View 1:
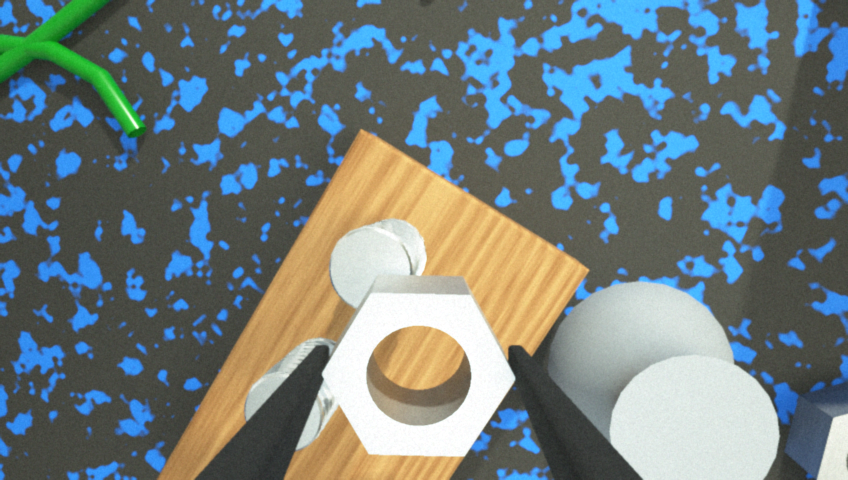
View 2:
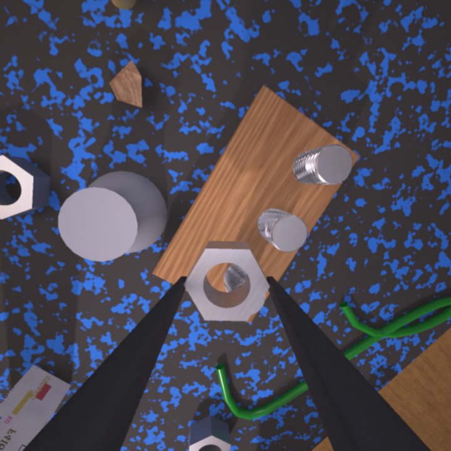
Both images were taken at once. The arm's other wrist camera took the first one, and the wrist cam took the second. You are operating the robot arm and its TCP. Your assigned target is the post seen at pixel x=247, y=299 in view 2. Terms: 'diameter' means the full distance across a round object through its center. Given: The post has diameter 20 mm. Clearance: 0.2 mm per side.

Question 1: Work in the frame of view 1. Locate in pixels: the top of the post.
(369, 270)
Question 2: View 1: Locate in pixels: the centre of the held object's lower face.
(418, 345)
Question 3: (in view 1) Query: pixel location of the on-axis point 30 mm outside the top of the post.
(334, 297)
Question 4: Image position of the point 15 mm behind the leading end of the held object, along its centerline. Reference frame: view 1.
(418, 372)
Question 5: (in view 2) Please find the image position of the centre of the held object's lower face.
(226, 272)
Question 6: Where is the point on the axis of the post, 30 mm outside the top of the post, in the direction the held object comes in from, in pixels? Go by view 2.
(262, 335)
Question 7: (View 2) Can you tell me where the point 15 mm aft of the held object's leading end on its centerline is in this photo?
(226, 283)
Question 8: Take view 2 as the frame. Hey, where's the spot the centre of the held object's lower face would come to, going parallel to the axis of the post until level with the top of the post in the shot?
(226, 271)
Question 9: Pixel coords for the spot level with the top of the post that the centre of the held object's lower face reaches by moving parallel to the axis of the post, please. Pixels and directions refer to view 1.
(419, 343)
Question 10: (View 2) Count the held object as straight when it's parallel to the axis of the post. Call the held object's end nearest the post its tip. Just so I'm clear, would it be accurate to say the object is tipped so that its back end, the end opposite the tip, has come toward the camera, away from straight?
Yes
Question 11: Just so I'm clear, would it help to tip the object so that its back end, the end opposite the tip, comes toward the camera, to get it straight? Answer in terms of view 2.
No
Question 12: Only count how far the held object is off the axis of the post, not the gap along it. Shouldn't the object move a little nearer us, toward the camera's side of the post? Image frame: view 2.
No
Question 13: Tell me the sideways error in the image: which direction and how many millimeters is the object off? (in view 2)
Left, 5.3 mm
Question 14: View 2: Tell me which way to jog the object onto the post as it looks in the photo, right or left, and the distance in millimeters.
Right, 5.3 millimeters
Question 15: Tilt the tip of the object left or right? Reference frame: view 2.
Left
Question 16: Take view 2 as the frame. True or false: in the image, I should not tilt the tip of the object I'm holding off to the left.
False
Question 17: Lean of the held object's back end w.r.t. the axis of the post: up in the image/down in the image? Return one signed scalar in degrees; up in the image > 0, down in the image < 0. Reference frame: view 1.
-3
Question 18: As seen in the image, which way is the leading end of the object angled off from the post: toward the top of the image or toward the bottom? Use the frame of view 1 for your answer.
top
